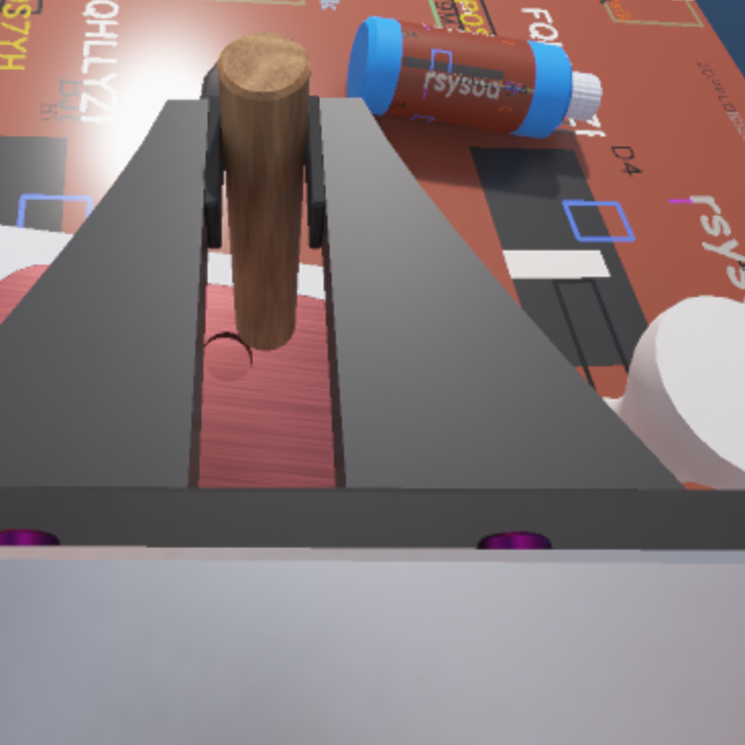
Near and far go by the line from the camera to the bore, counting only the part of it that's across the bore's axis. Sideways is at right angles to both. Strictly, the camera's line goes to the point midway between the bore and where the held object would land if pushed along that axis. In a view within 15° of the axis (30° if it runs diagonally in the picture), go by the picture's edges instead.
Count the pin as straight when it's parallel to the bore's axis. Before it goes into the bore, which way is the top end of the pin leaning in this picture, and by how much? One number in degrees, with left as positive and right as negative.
10°

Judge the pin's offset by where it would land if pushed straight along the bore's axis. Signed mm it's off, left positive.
-4.4 mm

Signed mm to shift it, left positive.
4.4 mm

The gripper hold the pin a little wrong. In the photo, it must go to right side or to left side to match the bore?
Left side

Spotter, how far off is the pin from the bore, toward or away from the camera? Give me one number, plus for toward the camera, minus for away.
+5.8 mm

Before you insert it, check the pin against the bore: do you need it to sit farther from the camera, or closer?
Farther
